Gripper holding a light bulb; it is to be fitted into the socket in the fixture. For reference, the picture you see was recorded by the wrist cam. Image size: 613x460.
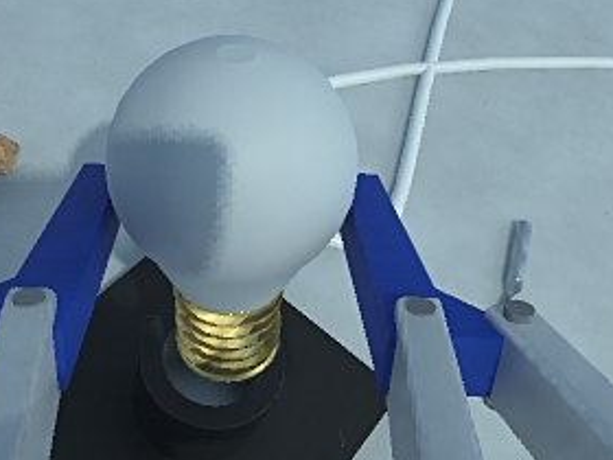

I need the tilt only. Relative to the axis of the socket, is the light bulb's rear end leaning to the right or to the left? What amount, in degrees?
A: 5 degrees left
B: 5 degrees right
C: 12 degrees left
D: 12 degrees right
C

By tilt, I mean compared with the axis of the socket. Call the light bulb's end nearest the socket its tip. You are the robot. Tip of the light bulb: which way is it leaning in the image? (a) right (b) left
a

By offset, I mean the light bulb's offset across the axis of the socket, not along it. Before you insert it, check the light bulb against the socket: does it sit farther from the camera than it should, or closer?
Closer

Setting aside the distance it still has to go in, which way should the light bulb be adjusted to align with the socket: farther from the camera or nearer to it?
Farther

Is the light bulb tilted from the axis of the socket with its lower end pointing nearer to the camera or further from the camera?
nearer

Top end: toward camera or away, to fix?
toward

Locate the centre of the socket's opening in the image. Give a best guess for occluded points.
(214, 357)

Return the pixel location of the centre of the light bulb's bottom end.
(227, 342)

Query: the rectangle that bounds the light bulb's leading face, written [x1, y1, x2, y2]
[180, 306, 274, 380]

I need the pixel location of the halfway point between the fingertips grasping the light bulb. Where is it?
(232, 192)

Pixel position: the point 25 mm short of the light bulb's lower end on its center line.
(229, 273)

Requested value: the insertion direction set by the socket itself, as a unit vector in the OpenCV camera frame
[-0.23, 0.56, 0.79]

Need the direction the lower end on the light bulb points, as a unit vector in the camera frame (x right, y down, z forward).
[-0.07, 0.73, 0.68]

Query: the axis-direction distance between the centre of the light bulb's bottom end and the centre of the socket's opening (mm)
14

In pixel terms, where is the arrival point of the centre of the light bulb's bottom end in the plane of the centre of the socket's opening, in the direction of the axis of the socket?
(219, 365)

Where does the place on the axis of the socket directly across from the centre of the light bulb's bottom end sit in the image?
(222, 333)

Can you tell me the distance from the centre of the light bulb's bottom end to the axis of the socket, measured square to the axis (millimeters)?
3
